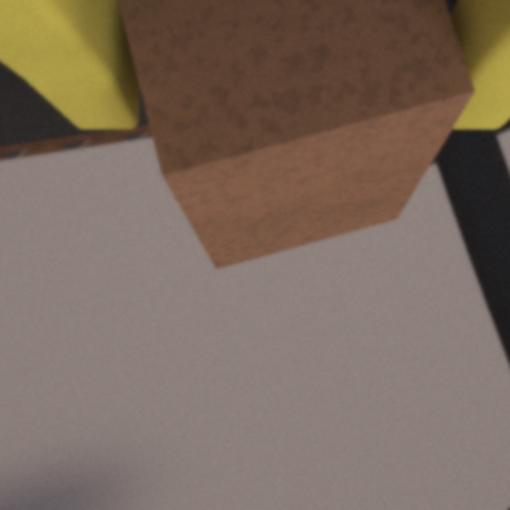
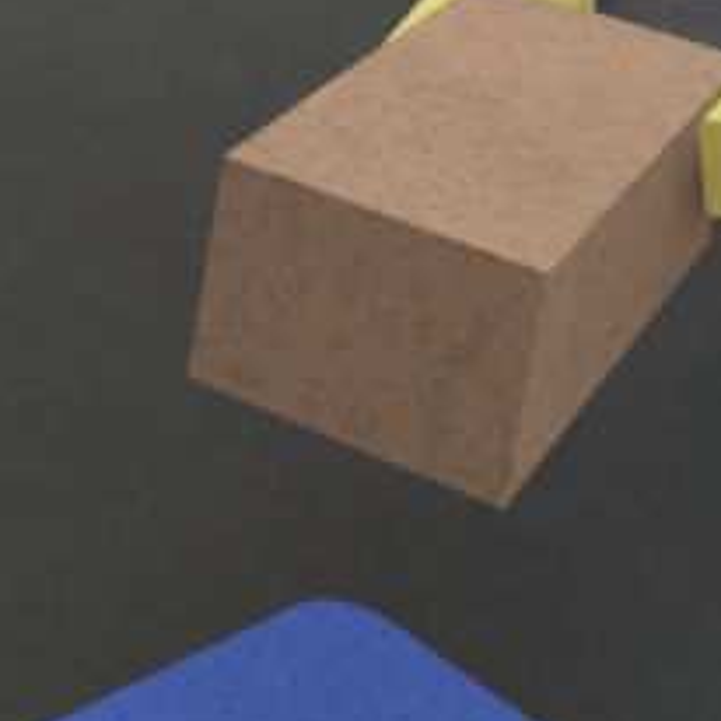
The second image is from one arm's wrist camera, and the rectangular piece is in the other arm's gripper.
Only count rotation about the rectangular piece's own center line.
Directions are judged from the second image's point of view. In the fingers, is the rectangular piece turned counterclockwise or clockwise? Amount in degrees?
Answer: clockwise, 15.5 degrees
